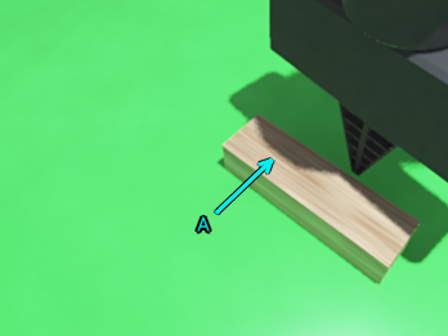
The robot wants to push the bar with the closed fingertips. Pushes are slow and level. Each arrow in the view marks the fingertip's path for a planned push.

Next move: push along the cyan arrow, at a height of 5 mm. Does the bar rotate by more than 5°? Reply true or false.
true
